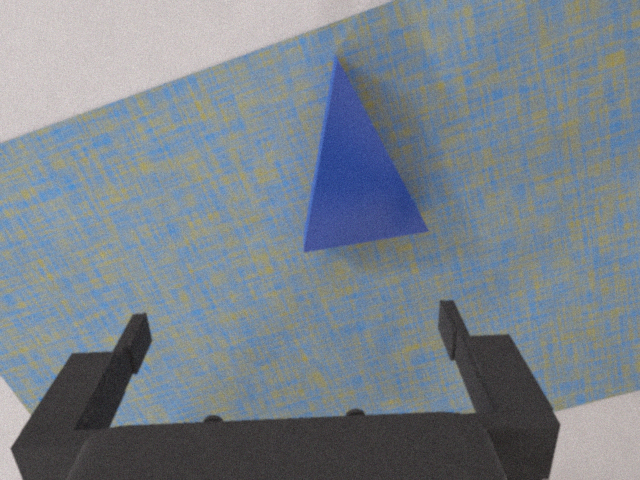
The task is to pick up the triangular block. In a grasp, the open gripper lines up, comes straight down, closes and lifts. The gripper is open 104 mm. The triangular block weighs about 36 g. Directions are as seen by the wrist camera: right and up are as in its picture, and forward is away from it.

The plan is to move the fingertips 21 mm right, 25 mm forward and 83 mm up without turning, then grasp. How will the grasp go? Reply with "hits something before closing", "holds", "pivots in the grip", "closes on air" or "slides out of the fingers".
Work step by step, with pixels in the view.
Open fingertips: [221, 113] and [475, 102]
Their height above the table: 6 mm
Way in: clear.
The fingers overlap it by 13 mm from their tips.
Width at the pads: 18 mm
Once gripped, the pads press on it about 20° from head-on.
Weight: about 36 g
Center of mass: [355, 179], 30 mm horizontally from the middle of where it's gripped
The pads can hold that.
Answer: holds
